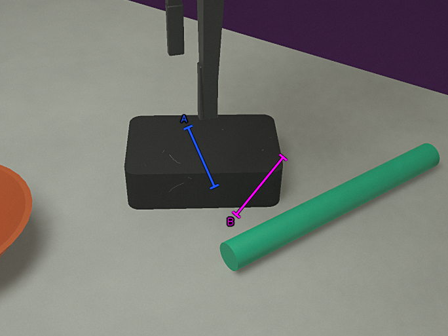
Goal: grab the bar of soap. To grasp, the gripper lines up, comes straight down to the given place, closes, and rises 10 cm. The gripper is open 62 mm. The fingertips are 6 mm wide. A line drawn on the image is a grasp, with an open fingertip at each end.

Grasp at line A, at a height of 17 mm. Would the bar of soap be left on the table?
Yes
